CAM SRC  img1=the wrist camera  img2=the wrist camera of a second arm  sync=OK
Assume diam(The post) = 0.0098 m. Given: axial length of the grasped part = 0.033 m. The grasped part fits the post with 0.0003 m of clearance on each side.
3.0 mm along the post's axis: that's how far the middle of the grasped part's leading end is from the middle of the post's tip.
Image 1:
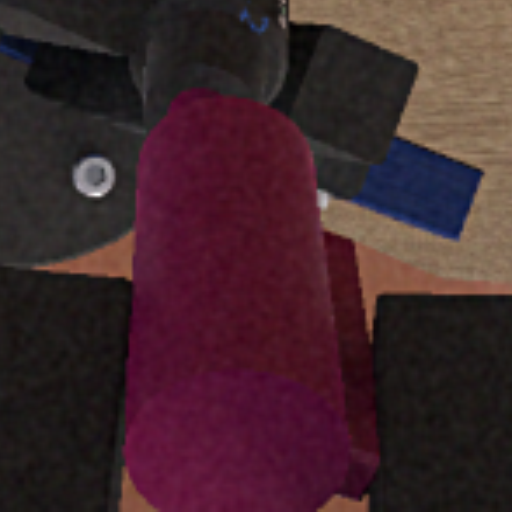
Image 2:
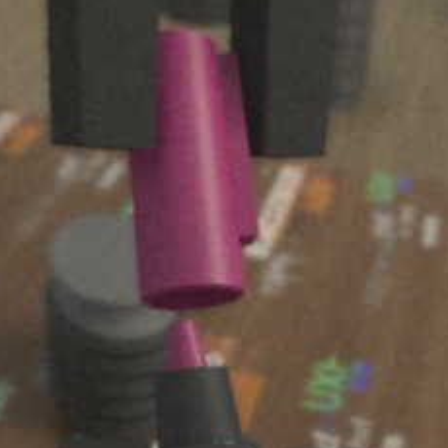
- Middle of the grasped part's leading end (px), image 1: (226, 169)
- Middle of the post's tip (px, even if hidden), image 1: (196, 153)
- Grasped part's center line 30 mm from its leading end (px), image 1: (236, 423)
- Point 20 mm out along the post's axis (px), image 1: (178, 307)
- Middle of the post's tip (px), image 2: (181, 323)
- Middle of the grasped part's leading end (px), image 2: (193, 299)
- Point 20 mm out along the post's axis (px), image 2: (158, 163)
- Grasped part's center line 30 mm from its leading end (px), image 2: (171, 73)
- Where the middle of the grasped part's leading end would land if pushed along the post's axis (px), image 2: (196, 323)
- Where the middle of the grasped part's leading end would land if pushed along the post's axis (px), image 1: (227, 149)

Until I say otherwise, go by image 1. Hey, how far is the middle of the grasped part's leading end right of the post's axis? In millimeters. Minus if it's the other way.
2.2

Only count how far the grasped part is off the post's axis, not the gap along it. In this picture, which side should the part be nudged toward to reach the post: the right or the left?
It should be nudged toward the left.

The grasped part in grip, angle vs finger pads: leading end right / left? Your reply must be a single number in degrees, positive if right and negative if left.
-3.4

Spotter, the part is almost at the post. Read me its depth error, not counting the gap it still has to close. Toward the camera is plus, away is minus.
+0.6 mm

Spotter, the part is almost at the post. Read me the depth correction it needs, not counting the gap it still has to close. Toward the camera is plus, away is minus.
-0.6 mm
